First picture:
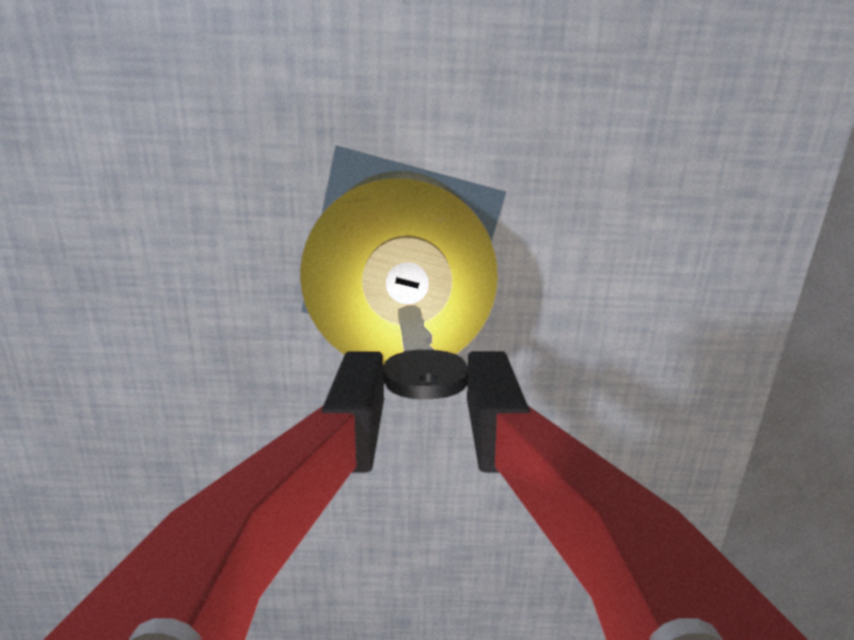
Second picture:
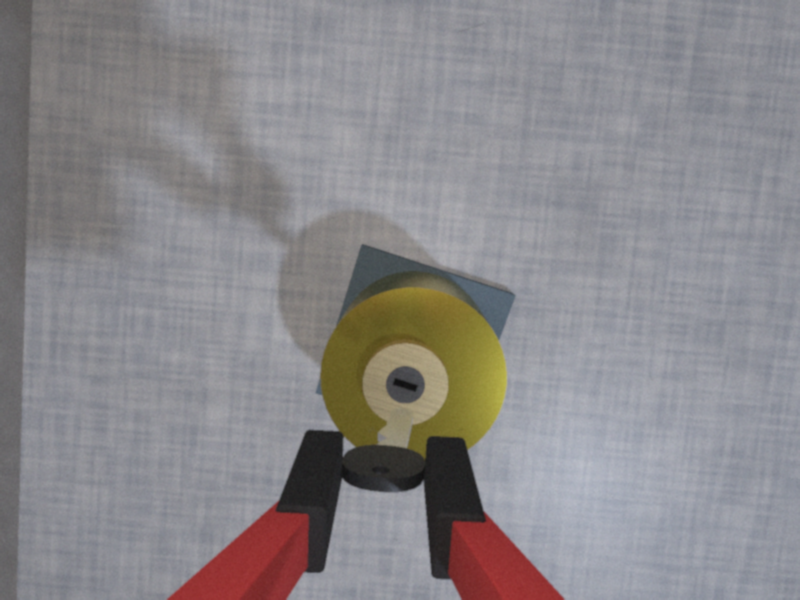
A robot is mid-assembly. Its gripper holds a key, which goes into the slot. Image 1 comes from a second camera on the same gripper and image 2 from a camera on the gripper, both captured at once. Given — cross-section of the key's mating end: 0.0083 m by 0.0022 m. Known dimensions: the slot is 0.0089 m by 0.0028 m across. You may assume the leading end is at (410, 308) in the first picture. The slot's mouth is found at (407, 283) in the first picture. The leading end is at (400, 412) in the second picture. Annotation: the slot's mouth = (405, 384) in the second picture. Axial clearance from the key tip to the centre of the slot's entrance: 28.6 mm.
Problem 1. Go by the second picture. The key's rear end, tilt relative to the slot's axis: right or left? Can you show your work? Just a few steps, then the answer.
Leading end at (400, 412)
50 mm back along its center line: (379, 480)
If it were straight, that would be at (395, 497)
The difference has a component of 16.9 px left
At about 4.56 px/mm, that's 16.9 / 4.56 = 3.7 mm
Its rear end leans asin(3.7 / 50) = 4° that way, so its leading end points right
Answer: Left
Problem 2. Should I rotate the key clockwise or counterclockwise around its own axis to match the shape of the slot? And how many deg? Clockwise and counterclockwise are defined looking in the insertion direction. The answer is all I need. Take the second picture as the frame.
15 deg clockwise
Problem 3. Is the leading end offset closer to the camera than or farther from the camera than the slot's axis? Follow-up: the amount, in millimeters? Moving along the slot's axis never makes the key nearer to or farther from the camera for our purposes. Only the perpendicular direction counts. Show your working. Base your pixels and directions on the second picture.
The second picture: leading end at (400, 412), slot at (405, 384)
The first picture: leading end at (410, 308), slot at (407, 283)
Let g be the gap along the axis, d the offset away from the second picture's camera, and s the offset to the right in the second picture
s ≈ -1.0 mm
In the second picture it looks 8.4 mm out along the axis: 0.32 g + 0.95 d + 0.01 s = 8.4
In the first picture it looks 7.5 mm out along the axis: 0.23 g - 0.97 d + 0.02 s = 7.5
Solving: g = 28.9 mm, d = -0.9 mm
Answer: 0.9 mm closer
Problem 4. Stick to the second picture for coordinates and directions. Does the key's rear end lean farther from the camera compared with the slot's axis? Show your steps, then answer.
Leading end at (400, 412)
50 mm back along its center line: (379, 480)
If it were straight, that would be at (395, 497)
The difference has a component of 15.4 px closer to the camera
At about 4.2 px/mm, that's 15.4 / 4.2 = 3.7 mm
Its rear end leans asin(3.7 / 50) = 4° that way, so its leading end points farther from the camera
Answer: No
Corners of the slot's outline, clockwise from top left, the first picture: (395, 276), (420, 282), (418, 290), (393, 283)
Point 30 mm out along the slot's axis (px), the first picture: (407, 307)
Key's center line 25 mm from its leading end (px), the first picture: (418, 342)
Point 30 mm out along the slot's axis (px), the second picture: (403, 416)
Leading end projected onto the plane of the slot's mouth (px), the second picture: (402, 382)
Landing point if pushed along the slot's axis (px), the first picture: (410, 285)
